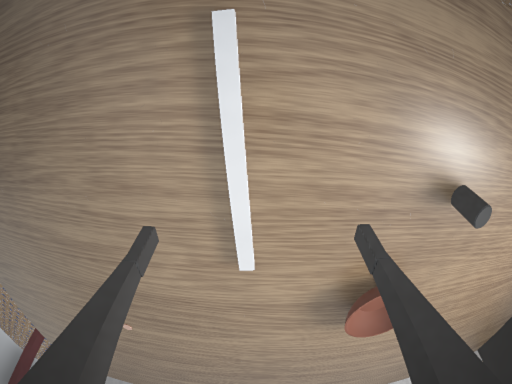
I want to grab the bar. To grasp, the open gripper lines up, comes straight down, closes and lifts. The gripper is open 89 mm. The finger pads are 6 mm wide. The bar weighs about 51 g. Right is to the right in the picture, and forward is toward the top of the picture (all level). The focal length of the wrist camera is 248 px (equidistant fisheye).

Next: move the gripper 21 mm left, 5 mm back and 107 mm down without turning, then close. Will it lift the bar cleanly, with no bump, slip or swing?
No.
